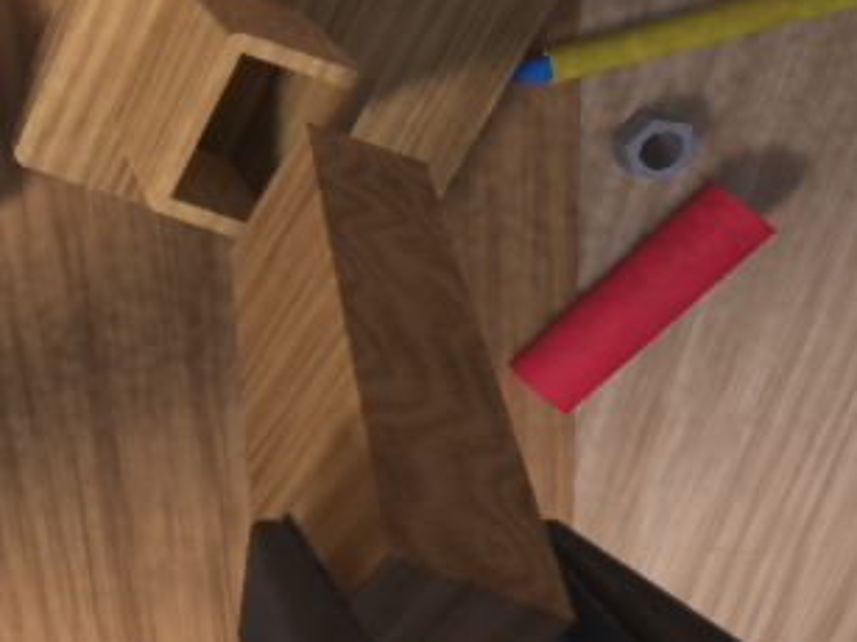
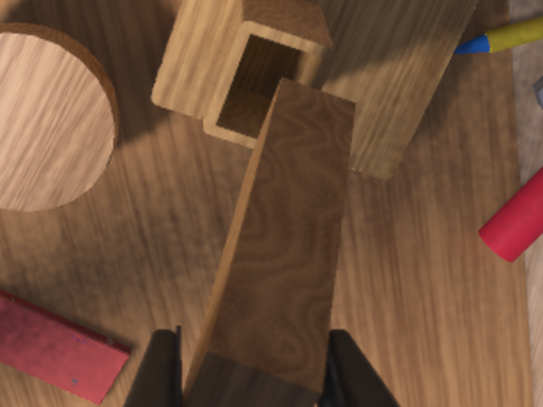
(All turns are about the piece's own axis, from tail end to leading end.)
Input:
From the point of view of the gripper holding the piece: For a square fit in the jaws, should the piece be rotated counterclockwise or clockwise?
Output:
Counterclockwise
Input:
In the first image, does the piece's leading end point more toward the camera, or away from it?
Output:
Away
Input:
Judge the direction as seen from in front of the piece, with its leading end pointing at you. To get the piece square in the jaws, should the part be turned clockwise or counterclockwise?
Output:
Clockwise
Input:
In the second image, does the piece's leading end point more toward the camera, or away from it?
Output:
Away
